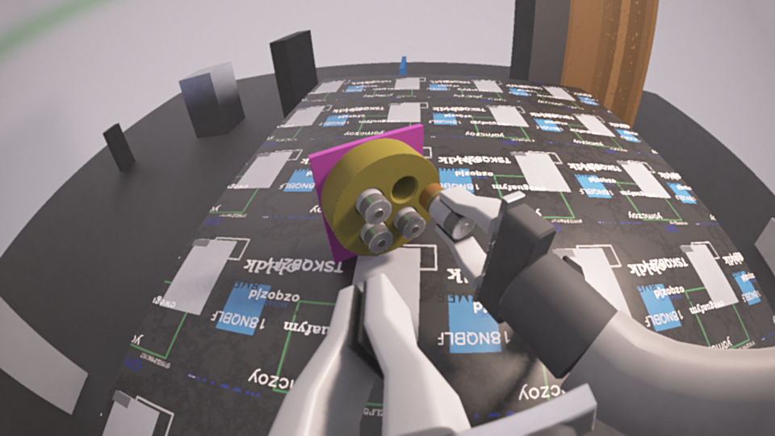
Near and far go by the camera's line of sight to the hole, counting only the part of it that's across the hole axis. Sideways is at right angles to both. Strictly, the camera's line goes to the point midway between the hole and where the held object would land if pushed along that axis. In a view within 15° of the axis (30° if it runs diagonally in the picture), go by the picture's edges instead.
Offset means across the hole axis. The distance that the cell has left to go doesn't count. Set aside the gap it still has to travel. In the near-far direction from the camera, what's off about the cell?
It's too far from the camera.
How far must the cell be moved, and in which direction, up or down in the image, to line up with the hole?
12.7 mm down
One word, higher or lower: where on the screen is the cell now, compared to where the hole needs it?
higher
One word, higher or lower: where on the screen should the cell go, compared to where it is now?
lower
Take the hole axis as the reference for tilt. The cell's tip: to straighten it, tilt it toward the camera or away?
Away, by 3°.
